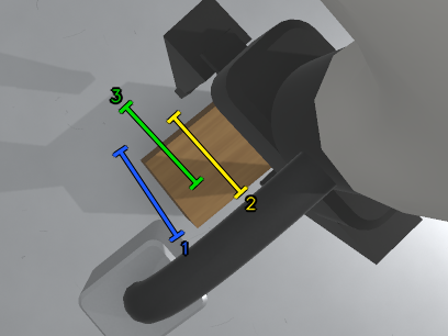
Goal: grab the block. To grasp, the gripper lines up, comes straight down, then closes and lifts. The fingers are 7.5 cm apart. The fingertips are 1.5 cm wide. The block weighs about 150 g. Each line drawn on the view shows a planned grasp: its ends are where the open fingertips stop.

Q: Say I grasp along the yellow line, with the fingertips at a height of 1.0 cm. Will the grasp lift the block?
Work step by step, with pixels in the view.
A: Open fingertips: (173, 117) and (240, 192)
Way in: clear.
The fingers overlap it by 4.7 cm from their tips.
Width at the pads: 5.4 cm
Once gripped, the pads press on it head-on.
Weight: about 150 g
Center of mass: (211, 154), 0.1 cm horizontally from the middle of where it's gripped
The pads can hold that.
Answer: Yes.
